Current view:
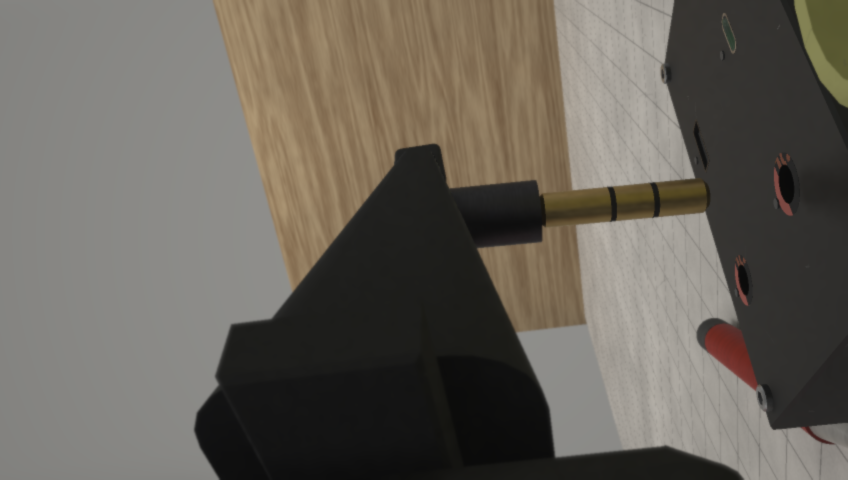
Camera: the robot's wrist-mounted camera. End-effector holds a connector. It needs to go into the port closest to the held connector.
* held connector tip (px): (706, 194)
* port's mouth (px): (786, 184)
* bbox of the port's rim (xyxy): [778, 164, 794, 203]
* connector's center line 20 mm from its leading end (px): (593, 205)
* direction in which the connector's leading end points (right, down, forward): [0.99, -0.09, -0.07]
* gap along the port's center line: 14 mm
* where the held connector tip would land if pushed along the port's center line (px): (785, 184)
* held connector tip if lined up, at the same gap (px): (706, 194)
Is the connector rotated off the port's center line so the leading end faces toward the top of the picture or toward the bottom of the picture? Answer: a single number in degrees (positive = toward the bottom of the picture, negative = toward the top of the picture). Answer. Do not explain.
+2.3
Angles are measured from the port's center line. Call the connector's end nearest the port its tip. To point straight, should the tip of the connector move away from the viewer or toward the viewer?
toward
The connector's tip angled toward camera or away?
away
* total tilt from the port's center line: 3.6°
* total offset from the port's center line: 0 mm
